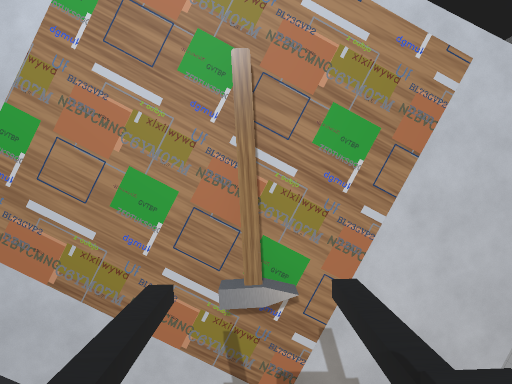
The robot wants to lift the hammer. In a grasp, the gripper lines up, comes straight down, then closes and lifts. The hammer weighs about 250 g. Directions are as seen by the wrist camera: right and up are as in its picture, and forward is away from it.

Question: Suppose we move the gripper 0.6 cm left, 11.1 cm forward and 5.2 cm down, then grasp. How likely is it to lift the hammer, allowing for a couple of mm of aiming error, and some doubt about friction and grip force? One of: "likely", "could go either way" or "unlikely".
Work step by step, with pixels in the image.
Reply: Open fingertips: (210, 289) and (288, 287)
Their height above the table: 0.4 cm
Way in: a finger hits the hammer at (292, 297).
Answer: unlikely

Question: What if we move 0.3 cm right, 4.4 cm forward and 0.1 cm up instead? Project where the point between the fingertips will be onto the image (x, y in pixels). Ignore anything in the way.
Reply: (257, 260)

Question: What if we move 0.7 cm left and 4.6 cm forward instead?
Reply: (244, 260)
